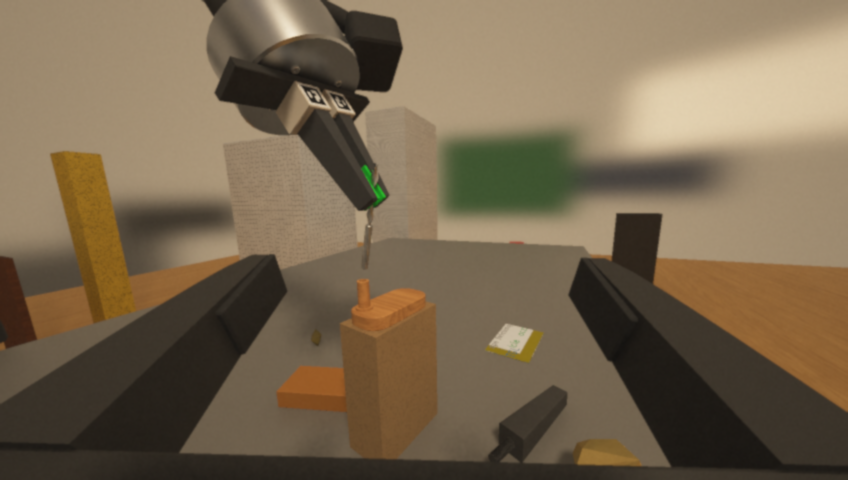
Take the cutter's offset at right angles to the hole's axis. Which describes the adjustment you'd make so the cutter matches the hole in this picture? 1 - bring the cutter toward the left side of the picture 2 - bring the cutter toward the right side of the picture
1
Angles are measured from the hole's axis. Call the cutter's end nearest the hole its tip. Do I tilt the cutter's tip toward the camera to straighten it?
Yes.
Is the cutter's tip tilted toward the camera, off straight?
No.
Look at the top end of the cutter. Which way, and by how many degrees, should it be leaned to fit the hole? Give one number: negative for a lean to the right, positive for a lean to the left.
+8.6°
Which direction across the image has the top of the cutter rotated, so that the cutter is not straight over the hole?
Right
